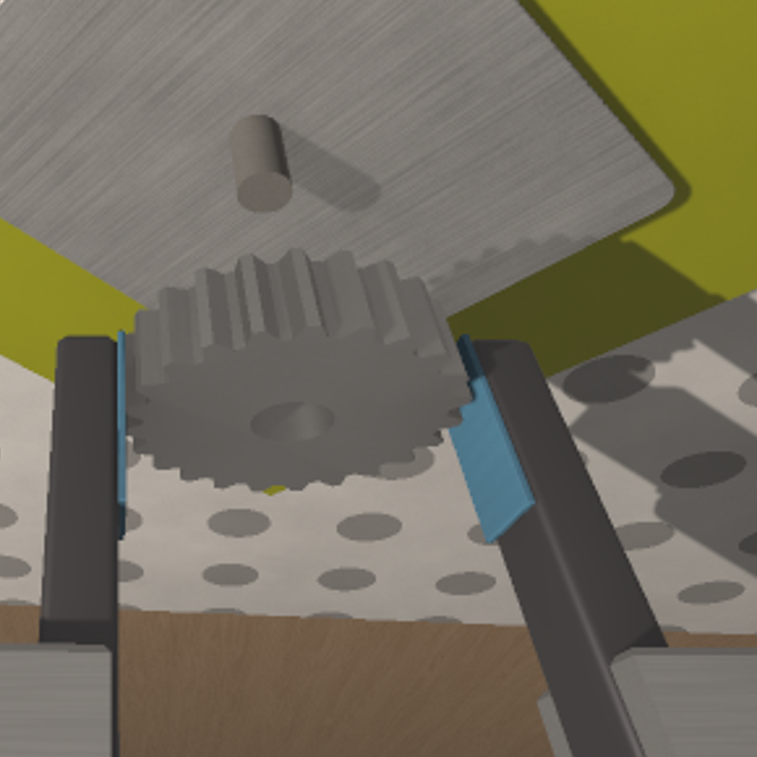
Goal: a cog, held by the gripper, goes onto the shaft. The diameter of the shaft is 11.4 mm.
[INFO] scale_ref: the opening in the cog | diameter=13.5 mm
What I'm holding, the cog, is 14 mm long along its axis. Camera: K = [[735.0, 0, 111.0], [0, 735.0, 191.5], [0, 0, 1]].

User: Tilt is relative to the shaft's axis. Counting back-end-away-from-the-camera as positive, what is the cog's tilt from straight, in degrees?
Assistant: 5 degrees
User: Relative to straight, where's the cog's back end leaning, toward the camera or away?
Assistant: It's leaning away from the camera.
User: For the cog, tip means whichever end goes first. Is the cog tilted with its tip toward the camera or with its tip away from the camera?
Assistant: It's tilted 5° with its tip toward the camera.
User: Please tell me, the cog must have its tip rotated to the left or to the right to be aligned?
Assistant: To the right.
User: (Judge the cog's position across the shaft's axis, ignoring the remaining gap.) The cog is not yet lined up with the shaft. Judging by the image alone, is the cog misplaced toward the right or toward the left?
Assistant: Toward the left
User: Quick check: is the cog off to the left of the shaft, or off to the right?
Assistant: It's off to the left.
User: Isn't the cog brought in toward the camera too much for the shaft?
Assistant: No
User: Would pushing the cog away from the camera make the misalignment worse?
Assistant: Yes
